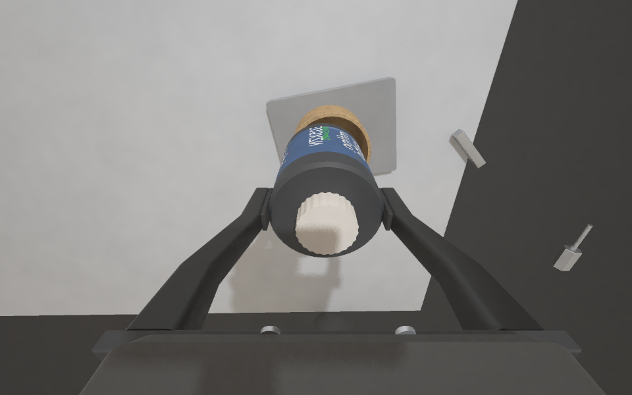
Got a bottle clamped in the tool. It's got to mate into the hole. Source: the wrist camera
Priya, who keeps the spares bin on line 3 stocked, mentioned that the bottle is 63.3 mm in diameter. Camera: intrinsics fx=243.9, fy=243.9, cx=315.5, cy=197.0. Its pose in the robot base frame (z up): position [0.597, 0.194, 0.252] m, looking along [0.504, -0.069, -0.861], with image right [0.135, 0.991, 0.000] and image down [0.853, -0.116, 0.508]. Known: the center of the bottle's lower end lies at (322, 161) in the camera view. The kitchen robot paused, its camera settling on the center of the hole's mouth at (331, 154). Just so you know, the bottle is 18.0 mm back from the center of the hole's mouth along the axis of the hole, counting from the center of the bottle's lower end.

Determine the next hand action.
Shift the bottle 8 mm right and 2 mm away from the camera. Then slide it straight in.

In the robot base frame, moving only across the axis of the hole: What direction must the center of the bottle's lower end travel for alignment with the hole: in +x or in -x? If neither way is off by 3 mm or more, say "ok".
ok

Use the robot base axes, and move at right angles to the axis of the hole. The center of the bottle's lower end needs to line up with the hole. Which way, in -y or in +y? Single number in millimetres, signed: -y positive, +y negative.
-8

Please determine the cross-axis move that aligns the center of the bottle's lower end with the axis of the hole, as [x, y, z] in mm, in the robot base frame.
[1.8, 7.7, 0.0]

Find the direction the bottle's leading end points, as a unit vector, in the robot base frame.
[0.00, 0.00, -1.00]

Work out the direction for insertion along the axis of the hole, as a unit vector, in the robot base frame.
[0.00, 0.00, -1.00]
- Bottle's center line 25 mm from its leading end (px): (323, 174)
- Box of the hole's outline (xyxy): [294, 116, 368, 186]
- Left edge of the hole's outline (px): (294, 158)
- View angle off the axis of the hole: 21°
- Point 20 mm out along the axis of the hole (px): (332, 163)
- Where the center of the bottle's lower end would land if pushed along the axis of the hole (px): (322, 153)
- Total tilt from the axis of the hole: 0°
